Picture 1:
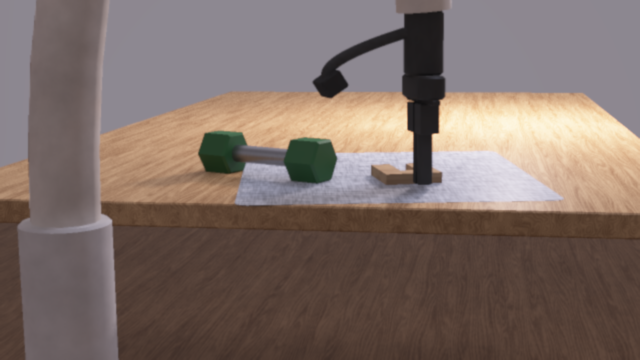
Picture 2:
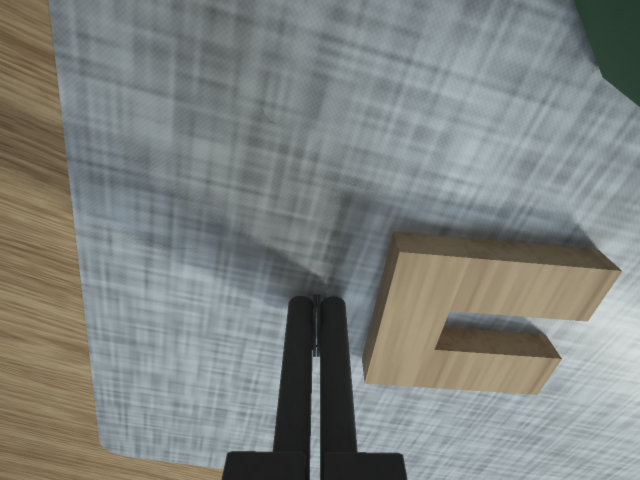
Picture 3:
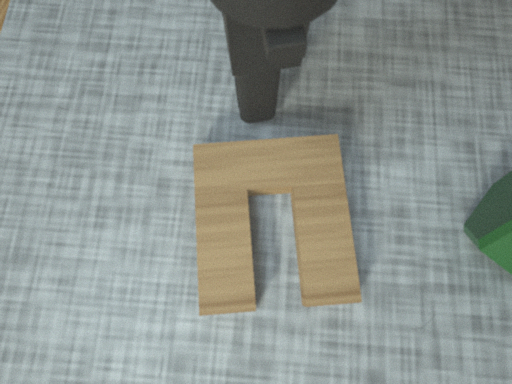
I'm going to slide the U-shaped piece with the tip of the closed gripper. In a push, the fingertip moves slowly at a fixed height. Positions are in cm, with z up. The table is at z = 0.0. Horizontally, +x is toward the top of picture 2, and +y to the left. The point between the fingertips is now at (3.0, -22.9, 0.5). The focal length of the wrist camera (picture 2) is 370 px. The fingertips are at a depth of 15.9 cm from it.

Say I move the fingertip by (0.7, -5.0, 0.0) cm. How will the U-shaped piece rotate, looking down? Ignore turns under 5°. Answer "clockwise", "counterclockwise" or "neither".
clockwise
